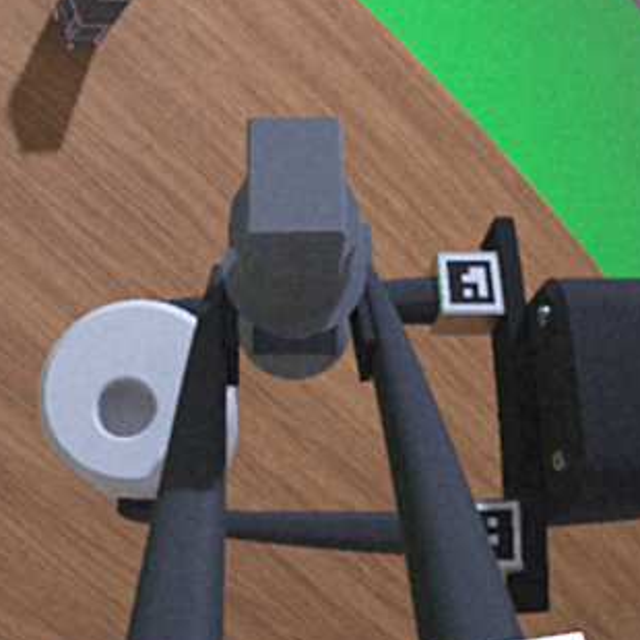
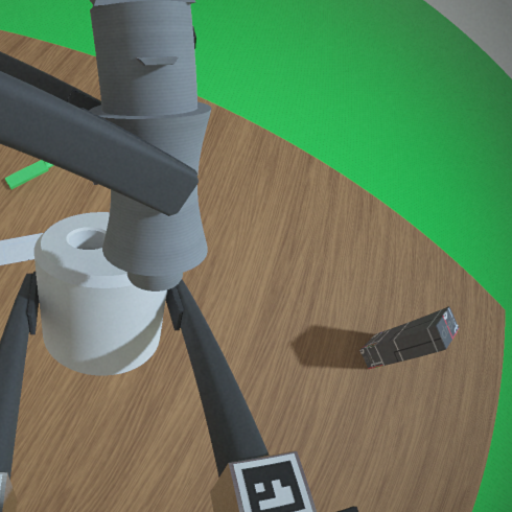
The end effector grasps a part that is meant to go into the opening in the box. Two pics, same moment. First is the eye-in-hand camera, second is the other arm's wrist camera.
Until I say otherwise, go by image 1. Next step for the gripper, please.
Swing the part's tail end 3 degrees right and 4 degrees away from the camera, pivoting on its leading end. Shift the part 38.9 mm left and 5.4 mm towards the camera. Then slide it straight in.
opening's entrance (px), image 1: x=124, y=408
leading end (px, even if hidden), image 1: x=293, y=333
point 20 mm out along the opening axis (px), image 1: x=107, y=381
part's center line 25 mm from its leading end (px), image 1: x=294, y=294
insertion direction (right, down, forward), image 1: [0.08, 0.43, 0.90]
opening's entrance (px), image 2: x=89, y=237
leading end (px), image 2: x=154, y=275
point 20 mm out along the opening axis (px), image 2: x=87, y=180
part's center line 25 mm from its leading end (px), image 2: x=153, y=172
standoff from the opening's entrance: 10.6 mm
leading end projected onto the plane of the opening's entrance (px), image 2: x=150, y=310
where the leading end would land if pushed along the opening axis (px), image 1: x=291, y=350
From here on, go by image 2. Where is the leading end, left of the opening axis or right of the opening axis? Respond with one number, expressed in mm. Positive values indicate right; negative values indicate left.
18.2
